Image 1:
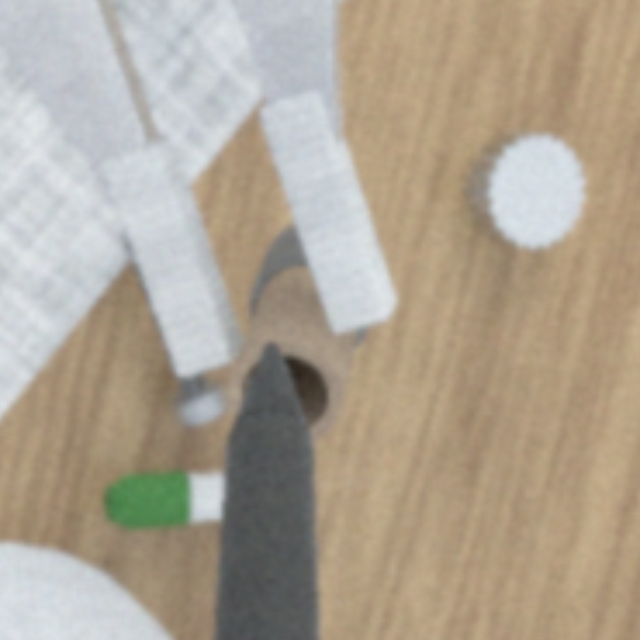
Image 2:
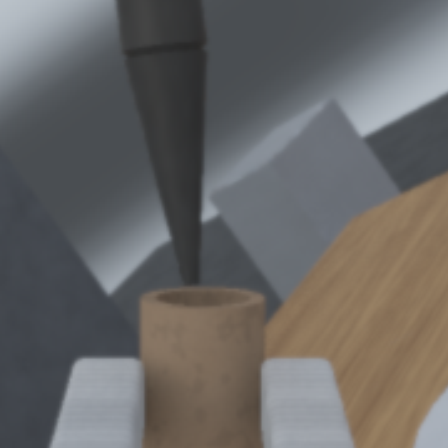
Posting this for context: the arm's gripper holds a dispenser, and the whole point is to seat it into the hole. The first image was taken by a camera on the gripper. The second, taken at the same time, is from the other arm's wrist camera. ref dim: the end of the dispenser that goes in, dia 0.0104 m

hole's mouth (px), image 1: (285, 394)
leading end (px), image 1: (271, 348)
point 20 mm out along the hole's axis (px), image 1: (266, 461)
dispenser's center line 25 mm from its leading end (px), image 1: (270, 433)
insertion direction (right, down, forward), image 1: [0.13, -0.43, 0.89]
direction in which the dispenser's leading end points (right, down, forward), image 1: [0.00, -0.45, 0.89]
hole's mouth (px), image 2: (202, 297)
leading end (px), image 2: (191, 284)
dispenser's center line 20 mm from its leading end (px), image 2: (172, 121)
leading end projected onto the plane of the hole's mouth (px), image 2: (191, 309)
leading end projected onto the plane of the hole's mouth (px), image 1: (274, 339)

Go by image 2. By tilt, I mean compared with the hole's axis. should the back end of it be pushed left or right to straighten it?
right

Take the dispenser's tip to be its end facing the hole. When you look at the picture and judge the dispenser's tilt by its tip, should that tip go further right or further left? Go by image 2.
The tip should go further left.

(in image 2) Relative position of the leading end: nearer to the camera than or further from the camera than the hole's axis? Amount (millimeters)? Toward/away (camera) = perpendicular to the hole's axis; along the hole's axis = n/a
nearer, 8.3 mm

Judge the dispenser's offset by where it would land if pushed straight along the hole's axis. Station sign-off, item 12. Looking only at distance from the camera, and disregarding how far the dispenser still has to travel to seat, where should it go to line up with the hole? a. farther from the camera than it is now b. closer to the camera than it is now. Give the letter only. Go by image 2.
a

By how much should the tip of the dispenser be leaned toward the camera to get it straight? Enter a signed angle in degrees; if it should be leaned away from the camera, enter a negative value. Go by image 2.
-3°

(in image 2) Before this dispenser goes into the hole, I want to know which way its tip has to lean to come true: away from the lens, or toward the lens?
Away from the lens
